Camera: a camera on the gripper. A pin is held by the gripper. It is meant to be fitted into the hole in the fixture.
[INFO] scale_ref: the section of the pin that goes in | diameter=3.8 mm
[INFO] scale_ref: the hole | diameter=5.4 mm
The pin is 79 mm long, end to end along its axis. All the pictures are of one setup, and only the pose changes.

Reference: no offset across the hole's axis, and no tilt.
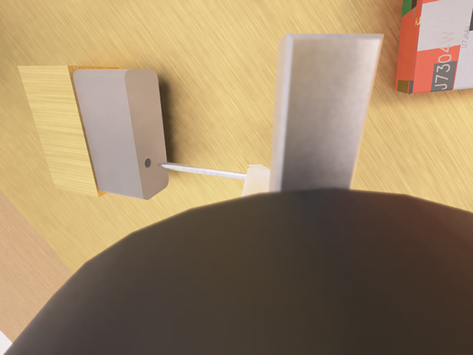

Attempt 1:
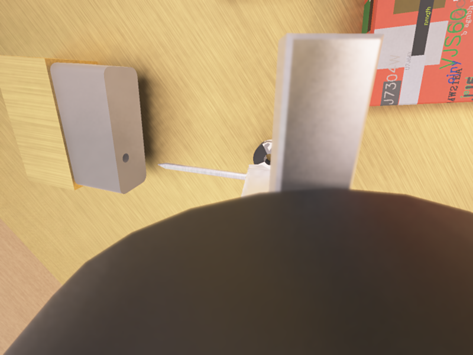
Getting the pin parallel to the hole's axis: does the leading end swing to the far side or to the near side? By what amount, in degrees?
near side, 4.8 deg

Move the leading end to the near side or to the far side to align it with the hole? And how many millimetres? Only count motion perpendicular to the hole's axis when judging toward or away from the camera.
far side, 1 mm
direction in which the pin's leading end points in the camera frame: [-0.94, -0.13, 0.30]
